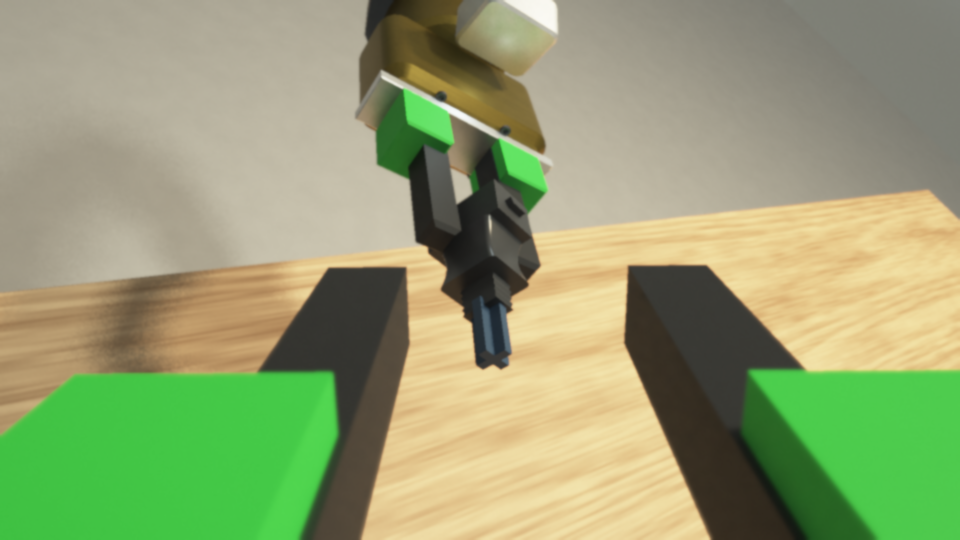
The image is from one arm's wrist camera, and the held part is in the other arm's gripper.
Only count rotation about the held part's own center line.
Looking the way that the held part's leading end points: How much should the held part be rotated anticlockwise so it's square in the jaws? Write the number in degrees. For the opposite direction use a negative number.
-16

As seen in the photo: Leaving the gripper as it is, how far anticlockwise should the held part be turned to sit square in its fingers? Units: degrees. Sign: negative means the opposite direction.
16

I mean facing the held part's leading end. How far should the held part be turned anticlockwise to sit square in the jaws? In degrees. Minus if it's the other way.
16

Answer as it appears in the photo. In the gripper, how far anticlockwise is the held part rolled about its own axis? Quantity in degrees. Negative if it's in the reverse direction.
-16
